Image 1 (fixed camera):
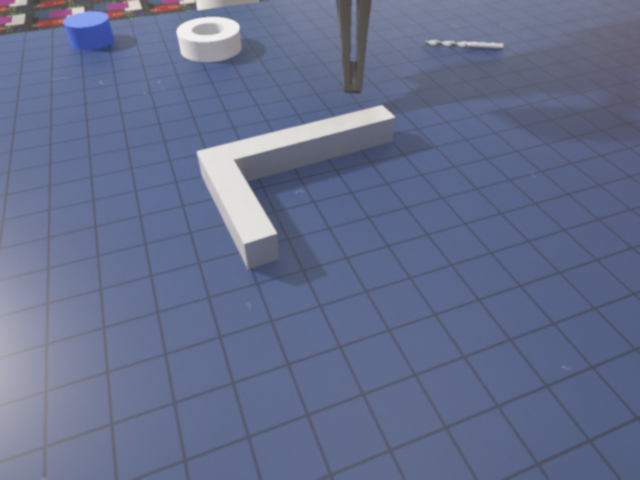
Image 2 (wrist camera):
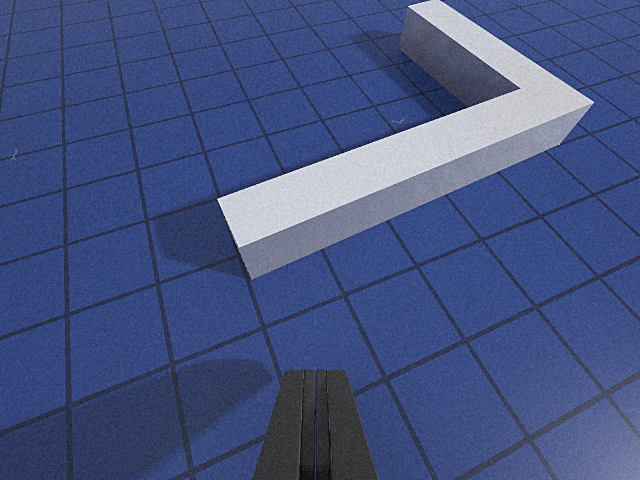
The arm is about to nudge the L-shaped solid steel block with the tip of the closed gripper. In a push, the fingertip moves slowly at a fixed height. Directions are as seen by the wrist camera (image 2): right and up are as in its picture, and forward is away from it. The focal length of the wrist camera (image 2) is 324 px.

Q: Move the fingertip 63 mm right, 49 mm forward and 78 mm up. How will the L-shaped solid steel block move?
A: It slides along with almost no turn.
